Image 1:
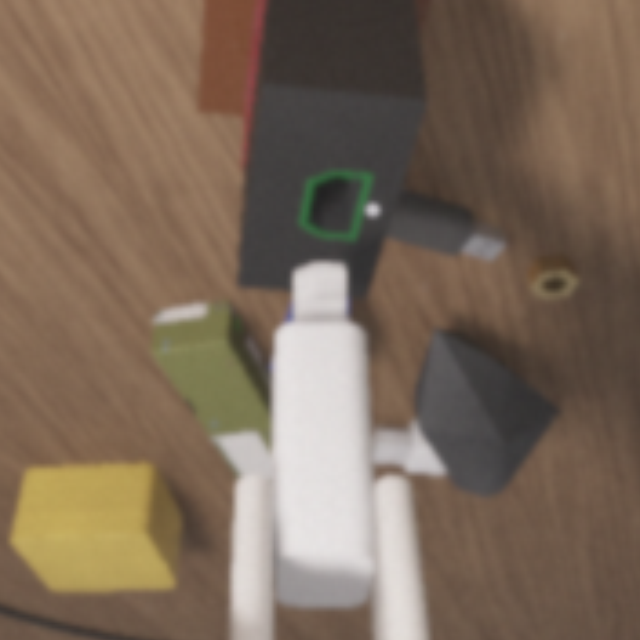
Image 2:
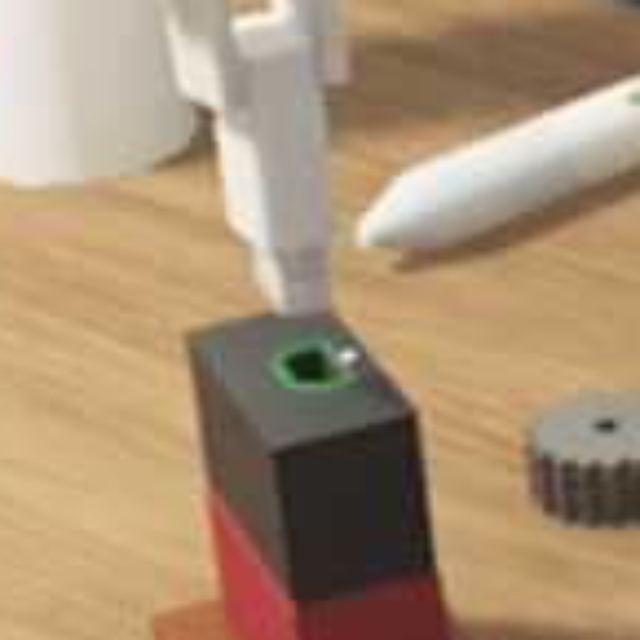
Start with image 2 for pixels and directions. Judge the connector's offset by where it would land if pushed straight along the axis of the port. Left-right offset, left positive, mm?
1.2 mm
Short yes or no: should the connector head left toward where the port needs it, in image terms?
No
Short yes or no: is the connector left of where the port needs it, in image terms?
Yes
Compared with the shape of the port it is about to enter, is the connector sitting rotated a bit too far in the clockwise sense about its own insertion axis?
No
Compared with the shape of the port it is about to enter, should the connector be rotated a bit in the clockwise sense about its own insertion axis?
Yes
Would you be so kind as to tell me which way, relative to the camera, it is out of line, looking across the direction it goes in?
Toward the camera
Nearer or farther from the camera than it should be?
nearer
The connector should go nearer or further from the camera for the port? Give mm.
Further, 5.0 mm.
